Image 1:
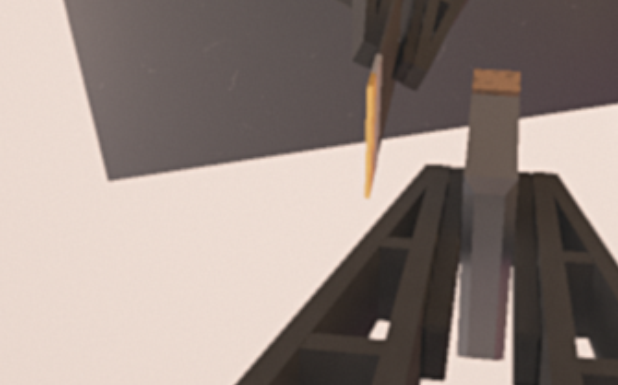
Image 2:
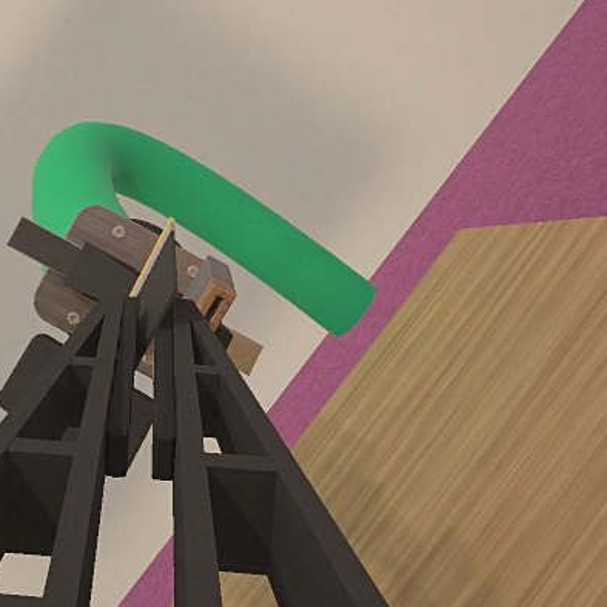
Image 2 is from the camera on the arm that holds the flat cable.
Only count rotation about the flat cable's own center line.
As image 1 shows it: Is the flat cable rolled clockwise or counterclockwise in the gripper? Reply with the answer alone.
Counterclockwise
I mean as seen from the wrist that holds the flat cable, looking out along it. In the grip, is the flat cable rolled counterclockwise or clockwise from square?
Clockwise
